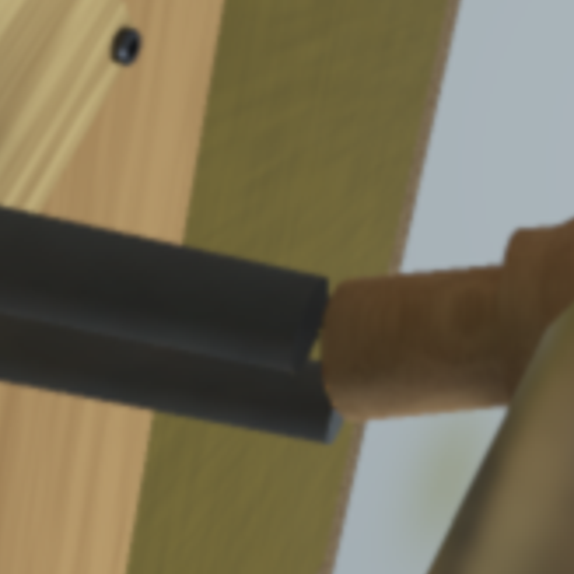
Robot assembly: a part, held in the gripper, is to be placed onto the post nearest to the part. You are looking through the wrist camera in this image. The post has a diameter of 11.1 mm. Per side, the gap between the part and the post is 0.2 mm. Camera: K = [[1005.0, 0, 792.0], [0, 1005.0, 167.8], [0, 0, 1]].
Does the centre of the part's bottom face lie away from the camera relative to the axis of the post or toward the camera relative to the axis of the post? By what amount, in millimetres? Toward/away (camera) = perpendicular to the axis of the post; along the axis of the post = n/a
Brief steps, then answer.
Leading end at [351, 349], post at [311, 324]
Gap along the axis ≈ 4.1 mm
Pushed straight on, it lands at [316, 342]
Its miss has a component of 10.0 px away from the camera
Scale that way ≈ 1.94 px/mm
Offset = 10.0 / 1.94 = 5.2 mm
=> 5.2 mm away

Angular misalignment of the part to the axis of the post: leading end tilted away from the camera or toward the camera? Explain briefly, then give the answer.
If it were straight, the part would be seen about 80° from end-on
It's seen about 67° from end-on
Its rear end leans 80 - 67 = 13° toward the camera, so its leading end points away from the camera
=> away

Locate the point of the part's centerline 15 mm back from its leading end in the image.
[477, 337]

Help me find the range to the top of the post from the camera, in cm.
12.9 cm

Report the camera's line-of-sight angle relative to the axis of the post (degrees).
78

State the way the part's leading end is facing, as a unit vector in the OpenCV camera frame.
[-1.00, 0.09, -0.03]

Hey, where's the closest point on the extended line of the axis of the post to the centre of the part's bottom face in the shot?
[348, 331]

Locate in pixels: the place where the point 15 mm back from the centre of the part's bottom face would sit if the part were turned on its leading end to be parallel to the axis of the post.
[478, 375]
